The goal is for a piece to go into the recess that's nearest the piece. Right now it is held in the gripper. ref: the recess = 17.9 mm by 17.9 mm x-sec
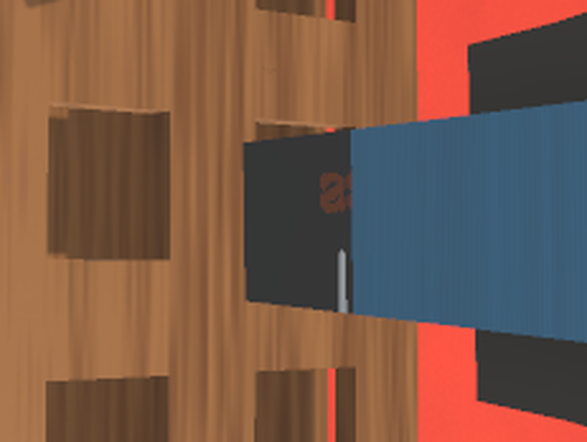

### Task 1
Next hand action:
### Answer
Tilt the piece's tail end 13° further from the camera, pivoting on its leading end. Shift the piece 4.9 mm toward the top of the picture and 1.4 mm nearer to the camera. Then push it straight in.

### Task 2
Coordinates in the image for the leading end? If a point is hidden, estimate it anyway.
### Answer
(311, 220)

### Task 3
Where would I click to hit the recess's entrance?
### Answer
(110, 182)

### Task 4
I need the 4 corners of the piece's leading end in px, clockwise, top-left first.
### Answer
(244, 148), (374, 148), (376, 291), (246, 295)

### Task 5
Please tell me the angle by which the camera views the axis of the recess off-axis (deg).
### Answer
41°

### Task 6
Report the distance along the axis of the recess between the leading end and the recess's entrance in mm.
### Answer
25.3 mm

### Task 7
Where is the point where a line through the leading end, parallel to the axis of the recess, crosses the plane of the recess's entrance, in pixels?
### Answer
(122, 224)
